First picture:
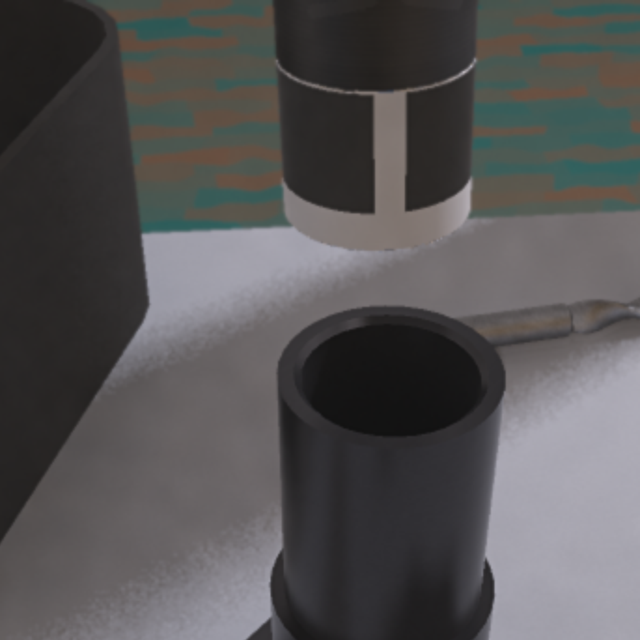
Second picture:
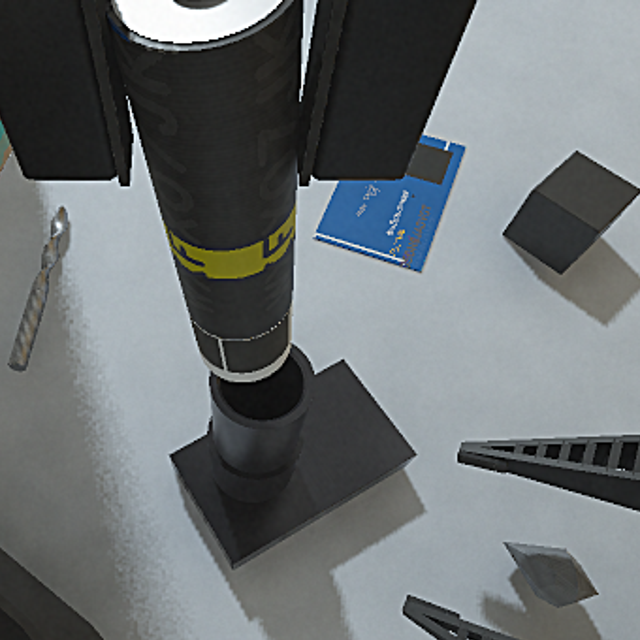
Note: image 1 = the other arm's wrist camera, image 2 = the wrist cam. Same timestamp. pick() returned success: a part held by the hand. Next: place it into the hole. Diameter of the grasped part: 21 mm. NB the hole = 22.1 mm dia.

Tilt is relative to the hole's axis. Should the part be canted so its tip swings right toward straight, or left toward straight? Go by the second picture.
Left

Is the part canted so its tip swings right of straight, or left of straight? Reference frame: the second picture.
Right

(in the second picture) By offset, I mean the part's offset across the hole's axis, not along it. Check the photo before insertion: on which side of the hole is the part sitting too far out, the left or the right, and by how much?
The left, 5 mm

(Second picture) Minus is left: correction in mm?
5 mm
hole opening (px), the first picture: (391, 372)
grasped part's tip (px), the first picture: (377, 209)
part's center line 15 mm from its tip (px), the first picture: (376, 78)
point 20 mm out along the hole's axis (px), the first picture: (397, 229)
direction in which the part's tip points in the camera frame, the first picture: [0.01, 0.77, 0.63]
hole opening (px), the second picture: (262, 380)
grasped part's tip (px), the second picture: (244, 341)
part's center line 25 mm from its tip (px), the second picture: (235, 269)
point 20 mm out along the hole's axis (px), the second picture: (267, 339)
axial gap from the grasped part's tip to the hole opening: 0.020 m
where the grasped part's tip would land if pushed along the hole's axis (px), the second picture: (242, 381)
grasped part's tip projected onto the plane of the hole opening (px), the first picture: (373, 349)

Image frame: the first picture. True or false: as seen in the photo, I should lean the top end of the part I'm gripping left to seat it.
False

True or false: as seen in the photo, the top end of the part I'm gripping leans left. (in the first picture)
True
